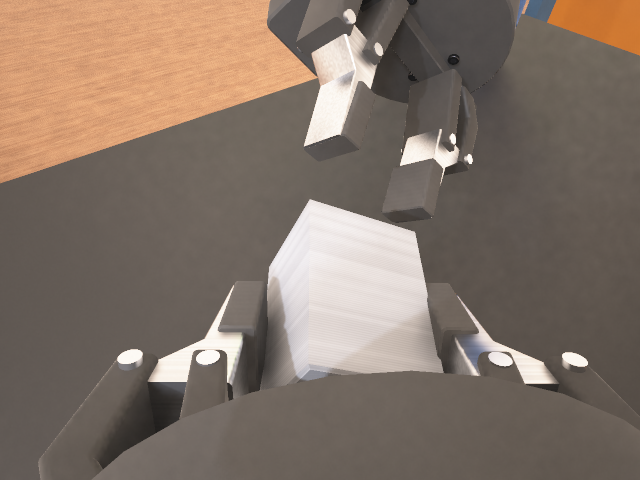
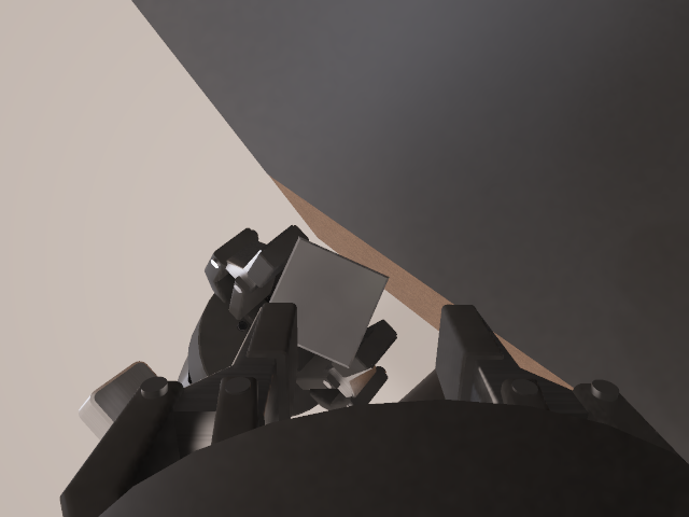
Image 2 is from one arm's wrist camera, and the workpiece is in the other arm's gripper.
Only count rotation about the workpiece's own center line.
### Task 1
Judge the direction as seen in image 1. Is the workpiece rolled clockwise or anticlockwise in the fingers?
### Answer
clockwise
